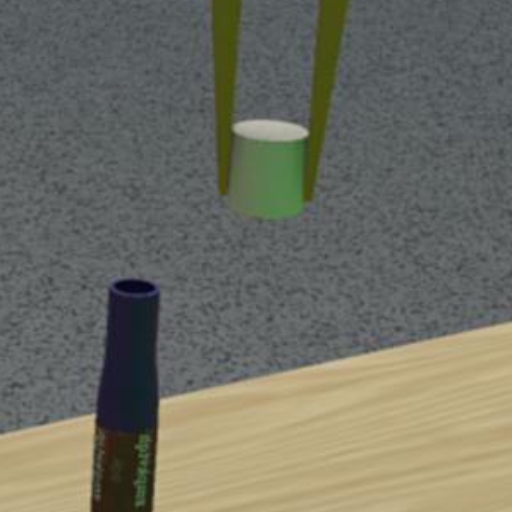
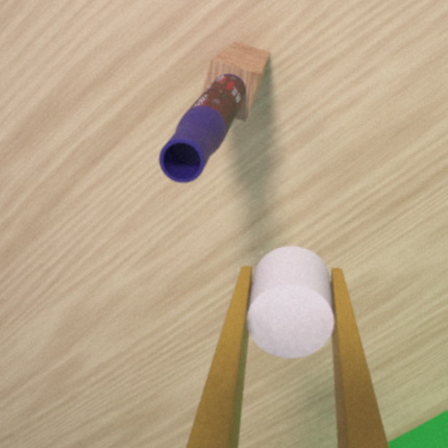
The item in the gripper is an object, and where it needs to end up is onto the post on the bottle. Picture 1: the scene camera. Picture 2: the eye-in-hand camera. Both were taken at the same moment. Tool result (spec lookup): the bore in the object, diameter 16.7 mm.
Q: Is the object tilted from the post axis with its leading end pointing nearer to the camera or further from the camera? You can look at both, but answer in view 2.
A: further
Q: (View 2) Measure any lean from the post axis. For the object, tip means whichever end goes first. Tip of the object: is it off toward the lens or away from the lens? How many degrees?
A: Away from the lens, 2°
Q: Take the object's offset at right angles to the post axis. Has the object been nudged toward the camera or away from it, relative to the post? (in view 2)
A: Away from it
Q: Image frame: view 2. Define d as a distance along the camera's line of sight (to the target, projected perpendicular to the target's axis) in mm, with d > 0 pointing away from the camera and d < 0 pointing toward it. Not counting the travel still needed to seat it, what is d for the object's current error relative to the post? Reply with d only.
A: 11.3
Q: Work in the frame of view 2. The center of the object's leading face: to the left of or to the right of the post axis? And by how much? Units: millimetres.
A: right, 39.5 mm
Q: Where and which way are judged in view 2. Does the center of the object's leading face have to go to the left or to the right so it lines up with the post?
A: left
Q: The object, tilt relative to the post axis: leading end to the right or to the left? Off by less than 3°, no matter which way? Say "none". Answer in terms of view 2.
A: none
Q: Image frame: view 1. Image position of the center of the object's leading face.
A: (264, 207)
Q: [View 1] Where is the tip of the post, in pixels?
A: (134, 286)
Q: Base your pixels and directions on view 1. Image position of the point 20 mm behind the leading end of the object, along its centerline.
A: (269, 134)
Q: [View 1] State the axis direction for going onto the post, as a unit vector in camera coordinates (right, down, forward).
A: [-0.05, 0.95, 0.30]
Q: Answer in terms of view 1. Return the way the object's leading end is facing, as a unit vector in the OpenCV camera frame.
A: [-0.05, 0.96, 0.26]
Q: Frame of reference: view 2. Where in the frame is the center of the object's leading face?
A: (291, 280)
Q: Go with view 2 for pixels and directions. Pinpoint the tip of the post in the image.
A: (181, 161)
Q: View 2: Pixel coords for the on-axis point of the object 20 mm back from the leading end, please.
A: (290, 320)
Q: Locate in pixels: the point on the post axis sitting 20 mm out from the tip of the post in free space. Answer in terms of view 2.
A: (167, 182)
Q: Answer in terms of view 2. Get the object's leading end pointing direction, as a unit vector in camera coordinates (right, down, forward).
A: [0.01, -0.38, 0.93]
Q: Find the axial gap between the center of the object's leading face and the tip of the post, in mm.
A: 34.4 mm
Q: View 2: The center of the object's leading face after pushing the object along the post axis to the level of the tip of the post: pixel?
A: (292, 227)
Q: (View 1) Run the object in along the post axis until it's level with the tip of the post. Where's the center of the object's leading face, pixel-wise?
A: (255, 326)
